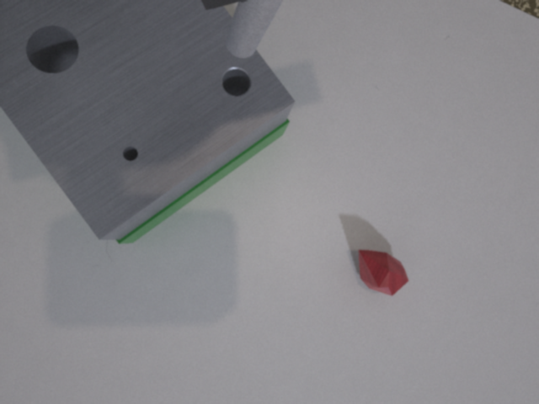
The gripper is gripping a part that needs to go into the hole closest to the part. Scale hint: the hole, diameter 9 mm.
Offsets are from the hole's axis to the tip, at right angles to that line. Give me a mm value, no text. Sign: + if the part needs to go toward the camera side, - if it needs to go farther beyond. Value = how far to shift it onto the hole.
-4
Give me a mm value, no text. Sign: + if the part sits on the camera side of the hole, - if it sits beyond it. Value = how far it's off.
4
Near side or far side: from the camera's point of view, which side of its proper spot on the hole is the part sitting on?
Near side
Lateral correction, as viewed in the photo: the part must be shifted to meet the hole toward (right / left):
Left
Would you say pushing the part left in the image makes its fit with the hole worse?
No
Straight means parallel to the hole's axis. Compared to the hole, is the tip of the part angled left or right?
Left.
